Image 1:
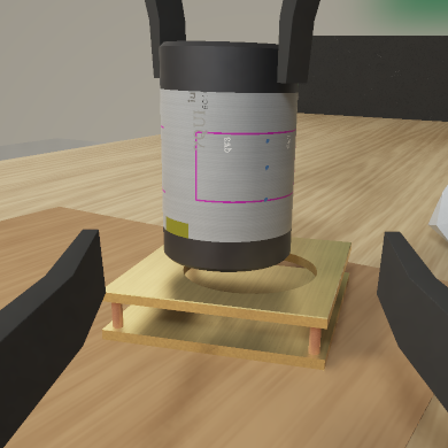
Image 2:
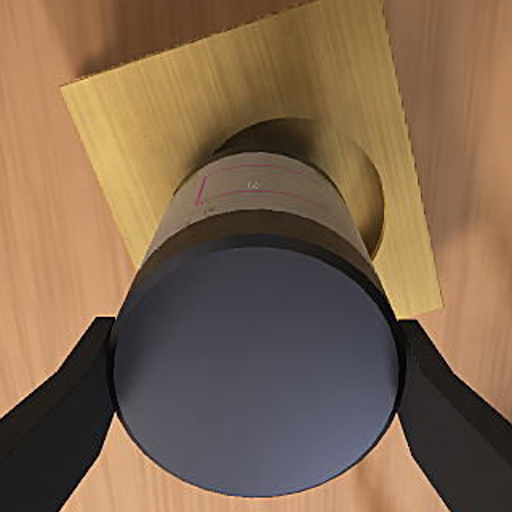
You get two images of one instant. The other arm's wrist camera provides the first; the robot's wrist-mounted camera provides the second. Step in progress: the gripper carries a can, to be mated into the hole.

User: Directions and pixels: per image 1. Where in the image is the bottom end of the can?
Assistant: (227, 252)
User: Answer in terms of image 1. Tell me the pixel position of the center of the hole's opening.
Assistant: (250, 268)
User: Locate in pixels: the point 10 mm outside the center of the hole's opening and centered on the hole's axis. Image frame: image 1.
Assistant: (250, 249)
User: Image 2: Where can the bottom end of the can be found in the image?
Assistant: (257, 239)
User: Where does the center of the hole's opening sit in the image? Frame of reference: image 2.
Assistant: (289, 219)
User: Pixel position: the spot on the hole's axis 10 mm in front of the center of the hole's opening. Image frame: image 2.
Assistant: (290, 228)
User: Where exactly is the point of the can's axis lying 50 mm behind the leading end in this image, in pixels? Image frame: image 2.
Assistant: (257, 295)
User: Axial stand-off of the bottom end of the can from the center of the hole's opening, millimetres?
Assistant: 7.9 mm
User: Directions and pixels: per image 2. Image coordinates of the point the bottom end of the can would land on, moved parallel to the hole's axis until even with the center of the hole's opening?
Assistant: (257, 232)
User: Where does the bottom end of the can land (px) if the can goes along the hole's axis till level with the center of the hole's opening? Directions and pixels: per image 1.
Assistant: (227, 267)
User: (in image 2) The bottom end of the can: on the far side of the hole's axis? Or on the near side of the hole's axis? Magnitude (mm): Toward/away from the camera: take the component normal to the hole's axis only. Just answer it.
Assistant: far side, 4.1 mm
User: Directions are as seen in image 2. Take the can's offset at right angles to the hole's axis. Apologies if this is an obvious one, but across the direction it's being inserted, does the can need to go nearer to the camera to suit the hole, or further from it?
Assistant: nearer
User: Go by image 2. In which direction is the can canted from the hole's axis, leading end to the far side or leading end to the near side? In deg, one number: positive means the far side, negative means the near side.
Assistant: 1
